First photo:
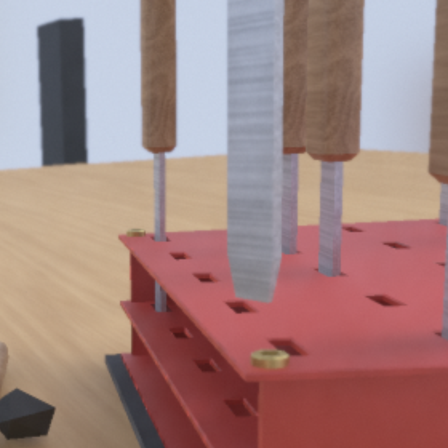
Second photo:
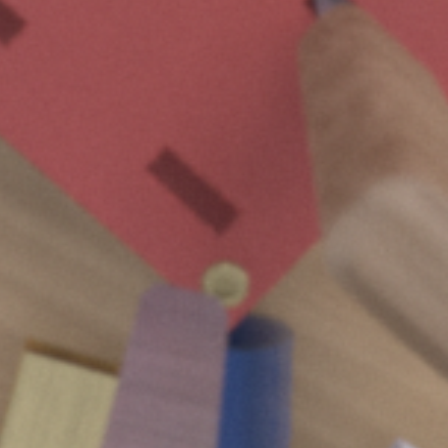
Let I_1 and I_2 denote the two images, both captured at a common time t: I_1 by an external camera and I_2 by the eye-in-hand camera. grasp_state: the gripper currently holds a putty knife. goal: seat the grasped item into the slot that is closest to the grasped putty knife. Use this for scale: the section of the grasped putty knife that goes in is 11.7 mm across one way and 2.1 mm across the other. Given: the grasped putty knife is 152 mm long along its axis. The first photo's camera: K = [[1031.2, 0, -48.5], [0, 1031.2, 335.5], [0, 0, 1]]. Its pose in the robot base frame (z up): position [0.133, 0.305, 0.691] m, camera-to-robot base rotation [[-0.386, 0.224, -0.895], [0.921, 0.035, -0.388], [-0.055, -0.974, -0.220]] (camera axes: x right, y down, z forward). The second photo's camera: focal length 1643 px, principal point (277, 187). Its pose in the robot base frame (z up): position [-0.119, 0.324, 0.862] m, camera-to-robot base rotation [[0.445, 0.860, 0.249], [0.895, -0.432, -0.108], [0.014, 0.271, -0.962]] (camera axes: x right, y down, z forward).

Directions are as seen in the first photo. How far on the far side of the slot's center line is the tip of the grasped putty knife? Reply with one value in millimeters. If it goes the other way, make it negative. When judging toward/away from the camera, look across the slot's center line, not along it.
-9.0
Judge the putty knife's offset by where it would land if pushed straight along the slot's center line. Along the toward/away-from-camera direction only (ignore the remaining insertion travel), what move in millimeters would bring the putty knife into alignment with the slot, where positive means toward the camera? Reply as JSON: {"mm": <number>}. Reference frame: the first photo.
{"mm": -9.0}
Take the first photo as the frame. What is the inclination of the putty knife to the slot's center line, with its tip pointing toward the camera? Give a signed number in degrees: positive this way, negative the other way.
1
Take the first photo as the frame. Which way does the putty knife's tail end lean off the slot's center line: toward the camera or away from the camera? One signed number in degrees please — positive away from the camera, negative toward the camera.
1
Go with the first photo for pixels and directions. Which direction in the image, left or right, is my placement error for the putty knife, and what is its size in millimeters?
Left, 6.4 mm
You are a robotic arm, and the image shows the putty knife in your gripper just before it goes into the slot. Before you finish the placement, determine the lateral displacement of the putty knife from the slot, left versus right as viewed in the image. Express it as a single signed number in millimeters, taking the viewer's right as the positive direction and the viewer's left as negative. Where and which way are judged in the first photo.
-6.4 mm
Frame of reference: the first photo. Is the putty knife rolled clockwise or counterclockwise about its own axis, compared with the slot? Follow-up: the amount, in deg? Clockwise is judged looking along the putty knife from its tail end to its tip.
counterclockwise, 29°
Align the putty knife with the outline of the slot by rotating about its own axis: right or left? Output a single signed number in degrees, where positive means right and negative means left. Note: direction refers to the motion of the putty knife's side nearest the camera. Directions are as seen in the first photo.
-29
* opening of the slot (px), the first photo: (288, 346)
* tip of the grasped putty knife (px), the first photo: (253, 299)
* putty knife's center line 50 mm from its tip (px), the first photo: (254, 14)
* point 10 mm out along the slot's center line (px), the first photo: (289, 294)
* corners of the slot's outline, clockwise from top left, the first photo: (267, 338), (290, 337), (311, 354), (286, 355)
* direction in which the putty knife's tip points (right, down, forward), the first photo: [0.05, 0.98, 0.19]
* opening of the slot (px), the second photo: (192, 192)
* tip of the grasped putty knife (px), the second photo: (186, 292)
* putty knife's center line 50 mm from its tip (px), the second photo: (159, 442)
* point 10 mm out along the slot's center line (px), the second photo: (190, 212)
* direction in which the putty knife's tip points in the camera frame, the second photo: [0.00, -0.25, 0.97]
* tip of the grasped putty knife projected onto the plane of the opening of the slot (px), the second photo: (189, 267)
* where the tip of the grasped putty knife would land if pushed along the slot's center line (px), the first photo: (253, 357)
